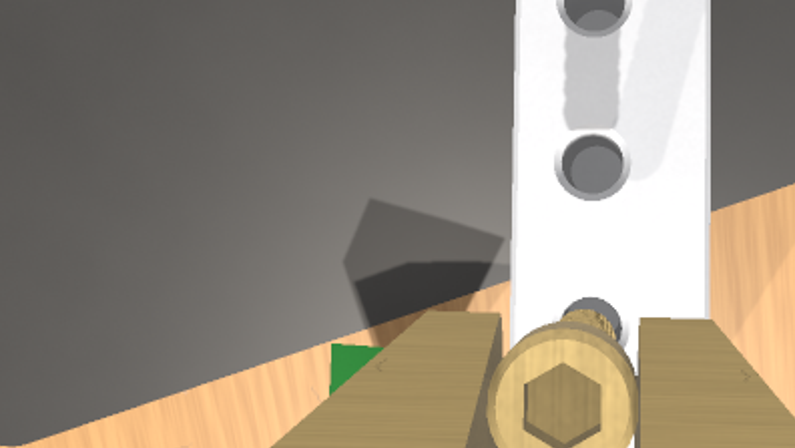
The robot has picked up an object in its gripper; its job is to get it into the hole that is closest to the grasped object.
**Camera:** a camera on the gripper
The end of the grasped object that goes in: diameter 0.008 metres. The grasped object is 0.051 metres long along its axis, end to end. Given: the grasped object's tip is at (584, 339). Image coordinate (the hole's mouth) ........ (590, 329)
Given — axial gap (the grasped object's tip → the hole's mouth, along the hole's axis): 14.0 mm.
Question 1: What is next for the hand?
It's lined up and straight, so guide it straight in.
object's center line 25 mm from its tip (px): (576, 365)
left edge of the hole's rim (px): (558, 329)
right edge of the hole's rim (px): (621, 329)
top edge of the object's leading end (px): (584, 309)
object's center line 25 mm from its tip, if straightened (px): (576, 365)
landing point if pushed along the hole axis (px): (587, 328)
